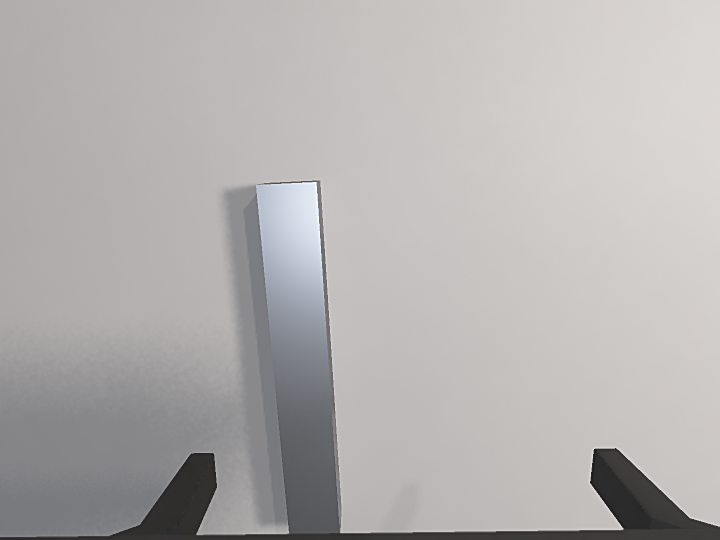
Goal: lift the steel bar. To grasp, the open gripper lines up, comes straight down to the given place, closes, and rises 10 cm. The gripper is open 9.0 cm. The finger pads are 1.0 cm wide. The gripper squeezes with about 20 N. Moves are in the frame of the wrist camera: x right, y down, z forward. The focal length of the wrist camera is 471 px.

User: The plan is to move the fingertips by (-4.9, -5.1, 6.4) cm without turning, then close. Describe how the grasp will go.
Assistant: It swings in the fingers, since they grip too far from its center of mass.
